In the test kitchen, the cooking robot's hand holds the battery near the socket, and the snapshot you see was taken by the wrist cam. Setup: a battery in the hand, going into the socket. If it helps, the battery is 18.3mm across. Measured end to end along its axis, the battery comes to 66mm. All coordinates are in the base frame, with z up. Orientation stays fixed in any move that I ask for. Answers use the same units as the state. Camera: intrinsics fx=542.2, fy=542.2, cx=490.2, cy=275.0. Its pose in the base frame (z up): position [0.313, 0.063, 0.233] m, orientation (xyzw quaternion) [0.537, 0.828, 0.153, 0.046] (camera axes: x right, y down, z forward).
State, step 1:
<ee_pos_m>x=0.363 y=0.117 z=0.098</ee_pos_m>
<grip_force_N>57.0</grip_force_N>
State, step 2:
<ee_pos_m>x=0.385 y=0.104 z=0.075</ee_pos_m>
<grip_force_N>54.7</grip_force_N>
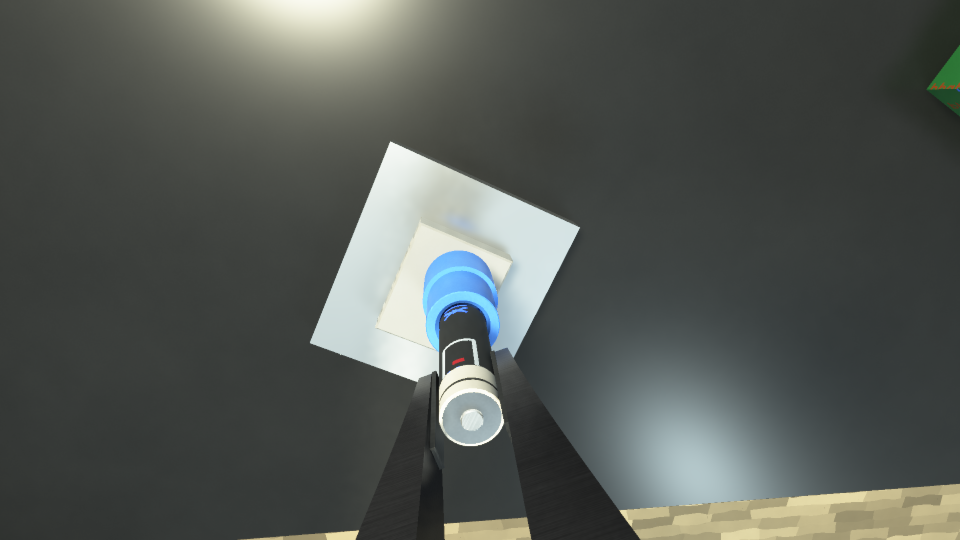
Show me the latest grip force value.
54.7 N
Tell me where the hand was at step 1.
x=0.363 y=0.117 z=0.098
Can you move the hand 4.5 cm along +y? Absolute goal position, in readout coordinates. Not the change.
x=0.385 y=0.149 z=0.075
